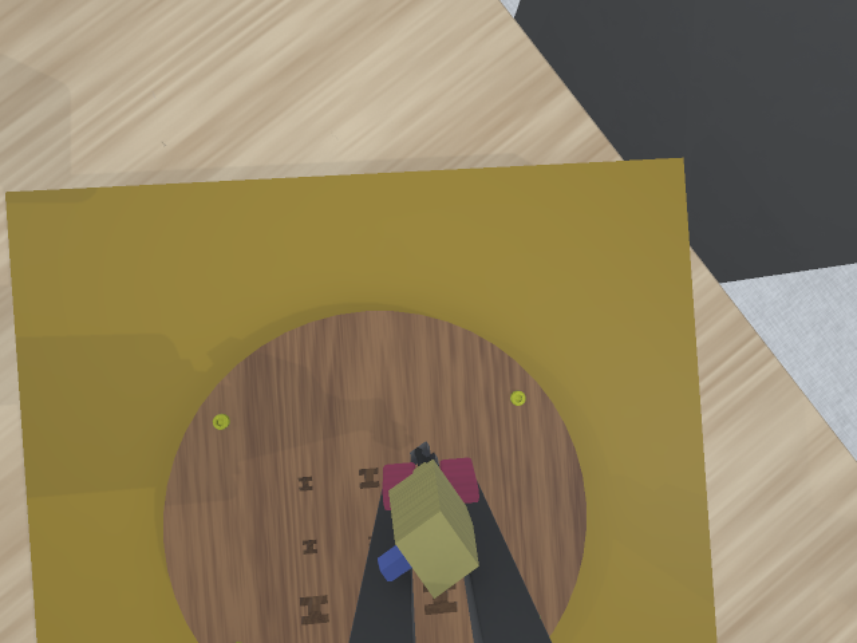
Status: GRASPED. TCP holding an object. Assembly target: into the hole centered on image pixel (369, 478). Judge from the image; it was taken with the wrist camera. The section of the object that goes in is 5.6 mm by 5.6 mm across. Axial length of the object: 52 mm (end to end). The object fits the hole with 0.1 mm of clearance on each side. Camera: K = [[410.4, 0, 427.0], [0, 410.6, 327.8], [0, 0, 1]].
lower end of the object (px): (423, 454)
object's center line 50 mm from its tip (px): (436, 547)
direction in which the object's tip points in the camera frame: [-0.05, 0.00, 1.00]
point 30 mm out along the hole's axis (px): (356, 526)
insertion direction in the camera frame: [-0.05, 0.00, 1.00]
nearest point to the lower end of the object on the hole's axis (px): (366, 487)
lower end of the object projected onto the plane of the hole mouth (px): (422, 447)

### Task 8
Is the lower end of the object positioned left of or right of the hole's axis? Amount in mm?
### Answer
right, 15 mm

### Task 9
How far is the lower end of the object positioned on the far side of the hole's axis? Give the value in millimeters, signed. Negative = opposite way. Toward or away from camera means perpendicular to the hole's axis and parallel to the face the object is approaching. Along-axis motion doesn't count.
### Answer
-10

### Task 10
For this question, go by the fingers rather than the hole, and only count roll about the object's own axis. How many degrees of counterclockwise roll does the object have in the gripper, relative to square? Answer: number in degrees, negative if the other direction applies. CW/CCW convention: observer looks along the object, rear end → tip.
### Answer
31

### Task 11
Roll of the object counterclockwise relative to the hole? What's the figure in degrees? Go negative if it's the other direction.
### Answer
31

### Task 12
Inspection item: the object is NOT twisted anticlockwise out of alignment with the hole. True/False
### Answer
False

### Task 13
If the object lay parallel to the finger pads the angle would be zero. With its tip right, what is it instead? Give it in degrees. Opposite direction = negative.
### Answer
0
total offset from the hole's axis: 18 mm
